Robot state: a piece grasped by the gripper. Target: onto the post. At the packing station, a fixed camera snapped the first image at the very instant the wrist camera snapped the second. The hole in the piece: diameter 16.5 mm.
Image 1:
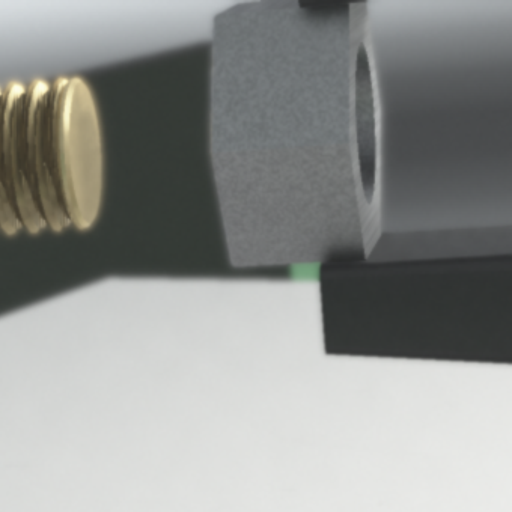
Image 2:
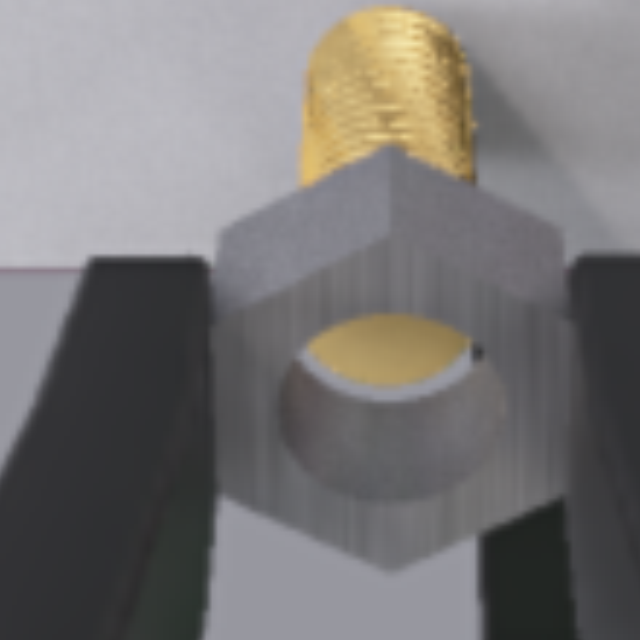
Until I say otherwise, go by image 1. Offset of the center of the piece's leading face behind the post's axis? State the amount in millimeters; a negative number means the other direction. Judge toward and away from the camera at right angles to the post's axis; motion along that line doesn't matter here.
8.6
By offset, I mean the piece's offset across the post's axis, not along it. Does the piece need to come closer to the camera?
Yes.
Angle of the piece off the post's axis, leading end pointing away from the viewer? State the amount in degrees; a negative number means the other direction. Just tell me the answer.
0.0
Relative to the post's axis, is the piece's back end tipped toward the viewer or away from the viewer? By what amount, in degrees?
0.0°
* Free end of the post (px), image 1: (85, 152)
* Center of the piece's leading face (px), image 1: (232, 133)
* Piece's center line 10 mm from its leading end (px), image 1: (330, 126)
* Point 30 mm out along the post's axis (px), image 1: (383, 129)
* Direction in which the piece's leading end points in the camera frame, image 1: [-0.95, 0.03, 0.32]
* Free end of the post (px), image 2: (387, 311)
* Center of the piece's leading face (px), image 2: (389, 311)
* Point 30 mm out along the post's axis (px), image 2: (387, 529)
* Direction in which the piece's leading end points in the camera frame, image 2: [0.02, -0.54, 0.84]
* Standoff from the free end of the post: 13.7 mm
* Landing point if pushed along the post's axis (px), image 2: (389, 221)
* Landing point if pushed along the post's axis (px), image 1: (103, 143)
